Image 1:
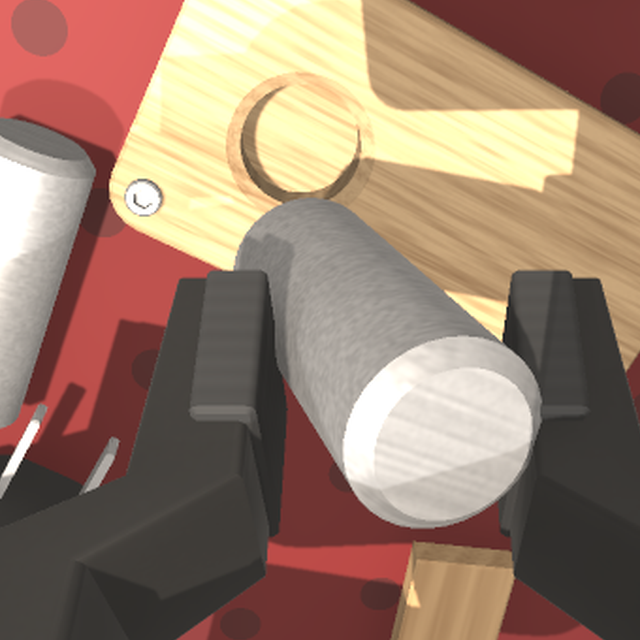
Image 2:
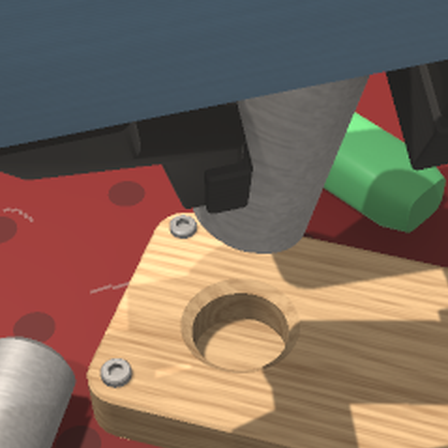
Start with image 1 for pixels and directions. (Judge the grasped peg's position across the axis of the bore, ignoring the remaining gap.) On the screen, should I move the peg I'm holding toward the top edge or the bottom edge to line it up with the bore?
top

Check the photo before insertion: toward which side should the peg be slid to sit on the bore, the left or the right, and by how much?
The right, 1 mm

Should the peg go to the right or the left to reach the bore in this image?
The right

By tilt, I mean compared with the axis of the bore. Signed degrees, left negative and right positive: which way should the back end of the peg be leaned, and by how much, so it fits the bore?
-14°

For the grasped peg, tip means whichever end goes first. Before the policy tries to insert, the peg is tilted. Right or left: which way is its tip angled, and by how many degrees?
Left, 14 degrees

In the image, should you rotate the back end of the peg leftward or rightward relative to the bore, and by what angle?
Leftward, 14°
